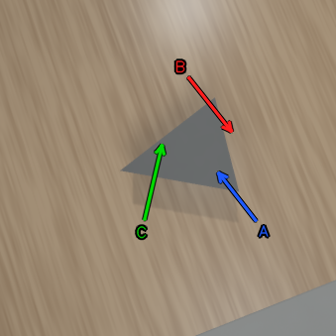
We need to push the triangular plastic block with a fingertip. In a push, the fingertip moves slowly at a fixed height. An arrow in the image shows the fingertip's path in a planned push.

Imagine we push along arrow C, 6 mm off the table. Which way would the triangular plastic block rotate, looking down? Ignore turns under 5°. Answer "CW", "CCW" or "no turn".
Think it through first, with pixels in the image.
The push goes from (144, 219) to (161, 145).
In the image, it goes mostly up.
The center of mass is at (192, 154).
The push's line passes left of the center of mass.
Pushing up, left of the center of mass, turns it clockwise.
Answer: CW
